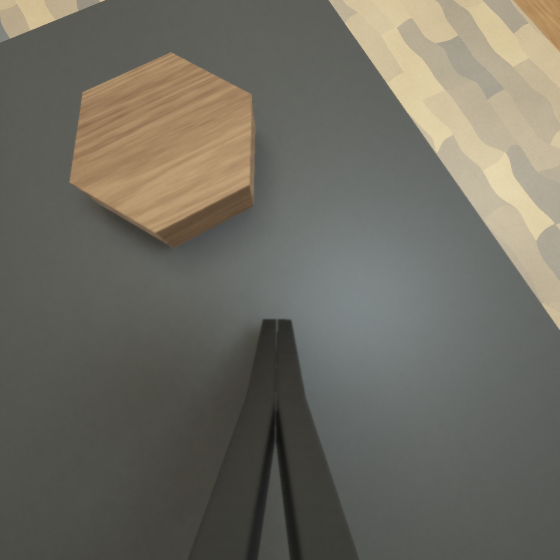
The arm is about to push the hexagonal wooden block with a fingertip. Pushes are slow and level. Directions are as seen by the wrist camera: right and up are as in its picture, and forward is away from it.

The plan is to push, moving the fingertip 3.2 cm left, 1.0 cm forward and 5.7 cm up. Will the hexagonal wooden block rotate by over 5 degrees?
No.

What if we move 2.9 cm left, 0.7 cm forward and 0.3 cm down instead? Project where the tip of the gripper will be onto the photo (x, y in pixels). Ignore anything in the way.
(188, 343)

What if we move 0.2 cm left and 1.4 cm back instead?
(267, 351)

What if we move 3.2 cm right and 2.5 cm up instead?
(383, 257)
